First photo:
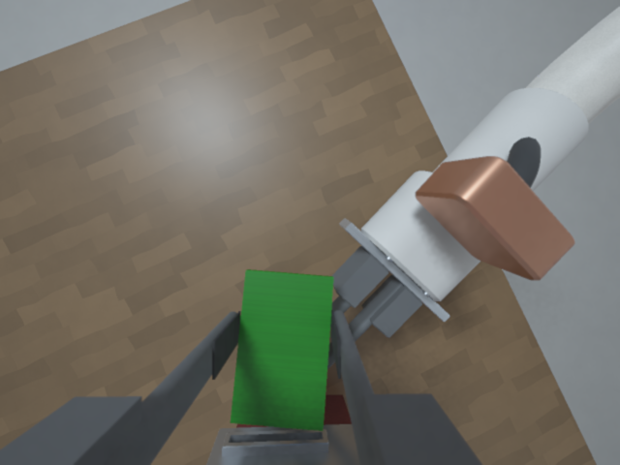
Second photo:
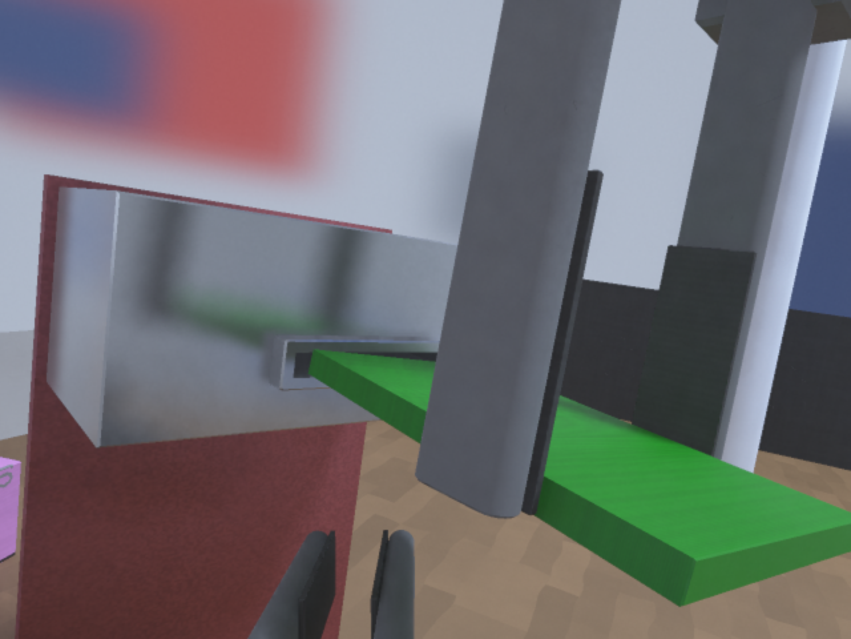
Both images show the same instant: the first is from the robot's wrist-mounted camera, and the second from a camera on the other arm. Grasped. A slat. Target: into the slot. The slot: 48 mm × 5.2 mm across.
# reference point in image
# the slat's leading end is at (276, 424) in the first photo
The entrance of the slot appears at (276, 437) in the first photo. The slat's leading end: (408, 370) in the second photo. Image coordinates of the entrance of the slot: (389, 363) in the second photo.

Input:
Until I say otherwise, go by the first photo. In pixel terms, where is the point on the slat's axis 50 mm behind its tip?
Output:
(285, 325)

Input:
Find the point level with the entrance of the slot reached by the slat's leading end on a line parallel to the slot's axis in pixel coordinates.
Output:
(276, 437)

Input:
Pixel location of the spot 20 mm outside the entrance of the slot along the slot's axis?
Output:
(277, 397)

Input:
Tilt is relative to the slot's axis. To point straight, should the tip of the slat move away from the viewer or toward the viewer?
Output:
away

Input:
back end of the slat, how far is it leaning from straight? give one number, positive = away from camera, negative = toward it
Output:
+2°

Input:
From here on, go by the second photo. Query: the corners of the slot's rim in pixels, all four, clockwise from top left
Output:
(295, 352), (467, 351), (464, 372), (292, 378)

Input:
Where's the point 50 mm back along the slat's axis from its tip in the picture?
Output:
(598, 461)

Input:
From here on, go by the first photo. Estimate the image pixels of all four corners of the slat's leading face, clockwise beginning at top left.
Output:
(232, 417), (322, 425), (322, 431), (229, 423)

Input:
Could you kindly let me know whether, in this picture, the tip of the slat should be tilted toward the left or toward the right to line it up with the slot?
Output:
The tip should be tilted toward the right.

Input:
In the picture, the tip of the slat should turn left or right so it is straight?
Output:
right

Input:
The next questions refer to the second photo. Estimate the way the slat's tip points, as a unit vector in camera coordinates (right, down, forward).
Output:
[-0.58, -0.22, 0.78]

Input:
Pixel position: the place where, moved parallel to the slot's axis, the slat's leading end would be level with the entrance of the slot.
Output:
(390, 363)

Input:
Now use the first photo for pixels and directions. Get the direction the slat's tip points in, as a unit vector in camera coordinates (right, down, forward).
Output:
[-0.08, 0.99, -0.10]

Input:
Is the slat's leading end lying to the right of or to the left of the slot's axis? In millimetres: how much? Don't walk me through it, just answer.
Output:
0.0 mm

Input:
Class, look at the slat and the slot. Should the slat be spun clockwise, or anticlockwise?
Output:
anticlockwise

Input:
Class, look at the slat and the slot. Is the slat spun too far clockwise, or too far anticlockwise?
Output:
clockwise

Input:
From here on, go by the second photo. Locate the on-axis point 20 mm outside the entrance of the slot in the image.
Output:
(451, 386)
